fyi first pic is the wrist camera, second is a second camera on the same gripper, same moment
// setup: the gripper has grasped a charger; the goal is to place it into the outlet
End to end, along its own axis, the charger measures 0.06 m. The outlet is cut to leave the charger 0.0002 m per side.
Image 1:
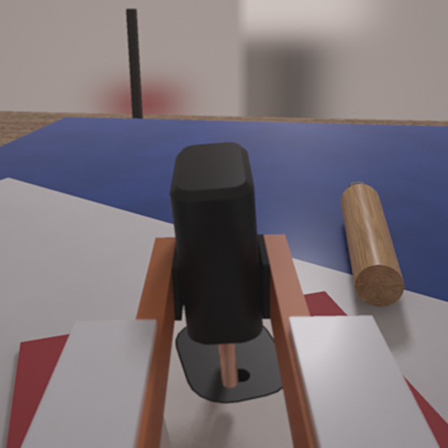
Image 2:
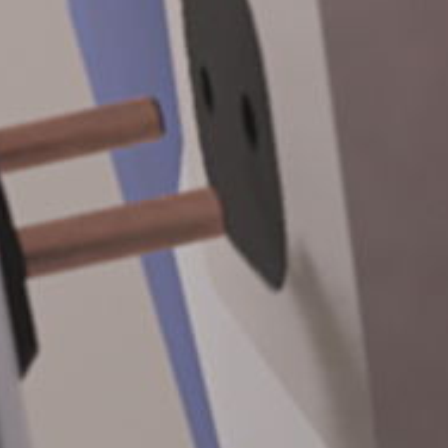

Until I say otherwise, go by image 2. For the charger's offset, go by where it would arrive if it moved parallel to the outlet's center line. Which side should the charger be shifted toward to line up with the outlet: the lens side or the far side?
the far side
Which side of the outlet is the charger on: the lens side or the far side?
the lens side
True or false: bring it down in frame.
False
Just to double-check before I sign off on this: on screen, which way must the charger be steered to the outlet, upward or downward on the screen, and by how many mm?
Upward, 4.4 mm
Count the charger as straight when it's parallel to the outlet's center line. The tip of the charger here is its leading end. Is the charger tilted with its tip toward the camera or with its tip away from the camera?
It's tilted 2° with its tip away from the camera.
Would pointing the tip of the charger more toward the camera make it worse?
No
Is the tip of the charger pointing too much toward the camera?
No
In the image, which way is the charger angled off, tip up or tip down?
Tip up
